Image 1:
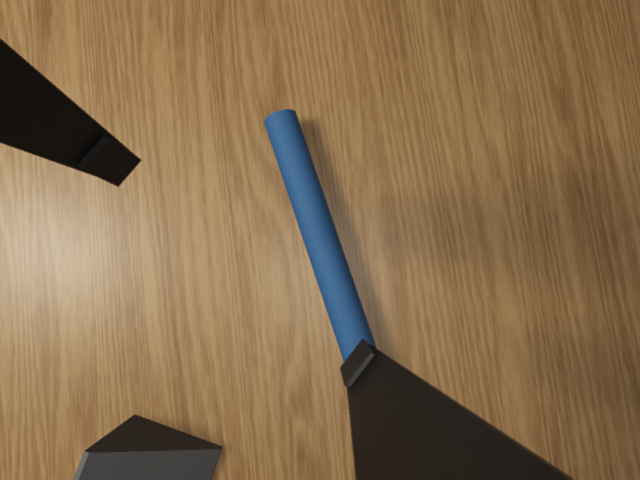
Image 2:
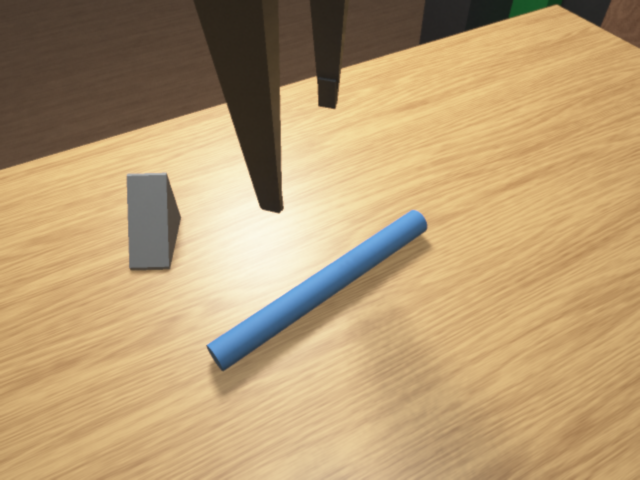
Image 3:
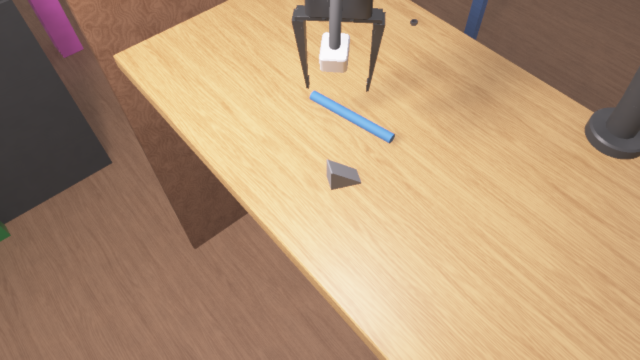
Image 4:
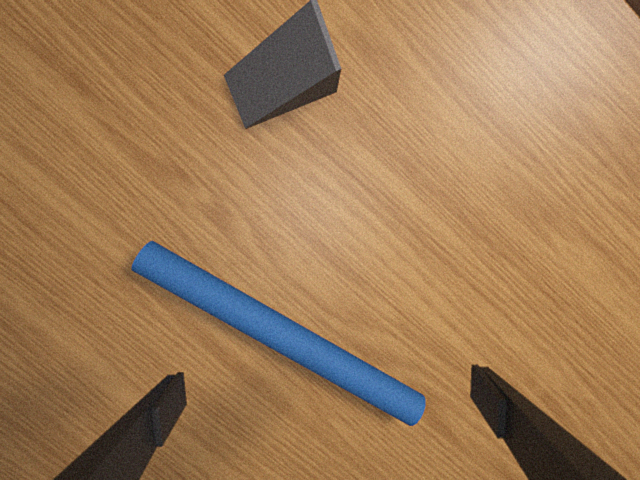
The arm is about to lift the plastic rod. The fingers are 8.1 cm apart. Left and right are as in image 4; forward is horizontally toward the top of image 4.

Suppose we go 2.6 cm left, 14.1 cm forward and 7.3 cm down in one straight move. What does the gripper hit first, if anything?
Nothing
